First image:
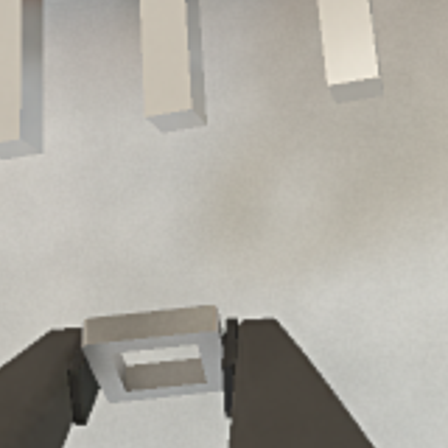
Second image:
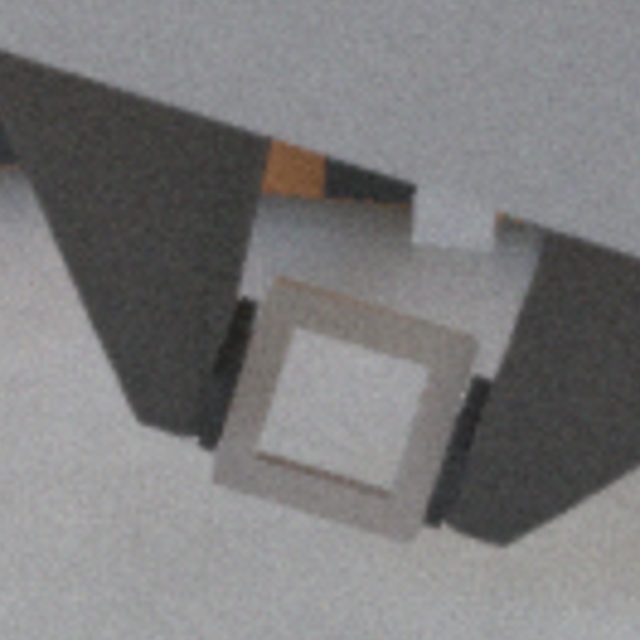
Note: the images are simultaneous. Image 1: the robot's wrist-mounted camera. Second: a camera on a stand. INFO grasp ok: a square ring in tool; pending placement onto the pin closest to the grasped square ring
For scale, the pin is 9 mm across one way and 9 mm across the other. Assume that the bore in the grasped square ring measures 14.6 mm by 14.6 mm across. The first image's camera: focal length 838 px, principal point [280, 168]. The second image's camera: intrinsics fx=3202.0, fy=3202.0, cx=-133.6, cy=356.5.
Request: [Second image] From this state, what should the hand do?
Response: Swing the square ring's back end 22 deg farther from the camera, pivoting on its leading end. Turn it 13 deg counterclockwise, as seen from its back end. Move the square ring 5.6 mm right and 4.6 mm closer to the camera. Then push it straight on.
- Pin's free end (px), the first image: [176, 121]
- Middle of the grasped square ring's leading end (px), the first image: [160, 342]
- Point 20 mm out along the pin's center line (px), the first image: [182, 225]
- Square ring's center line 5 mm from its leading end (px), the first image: [160, 368]
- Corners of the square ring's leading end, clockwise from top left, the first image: [82, 317], [217, 302], [229, 364], [109, 377]
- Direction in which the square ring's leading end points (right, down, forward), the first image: [-0.10, -0.77, 0.64]
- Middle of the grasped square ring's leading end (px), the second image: [343, 405]
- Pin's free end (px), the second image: [454, 212]
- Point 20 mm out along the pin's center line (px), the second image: [431, 295]
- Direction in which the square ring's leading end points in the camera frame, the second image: [0.17, -0.16, 0.97]
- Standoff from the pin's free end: 39.6 mm
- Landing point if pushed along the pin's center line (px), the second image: [397, 233]
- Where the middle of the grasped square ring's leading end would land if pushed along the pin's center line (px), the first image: [151, 133]
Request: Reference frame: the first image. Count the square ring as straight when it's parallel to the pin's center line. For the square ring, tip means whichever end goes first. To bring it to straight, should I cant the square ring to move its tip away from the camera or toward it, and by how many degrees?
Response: Tip toward the camera, 22°
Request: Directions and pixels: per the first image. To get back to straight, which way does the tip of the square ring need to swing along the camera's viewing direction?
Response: Toward the camera
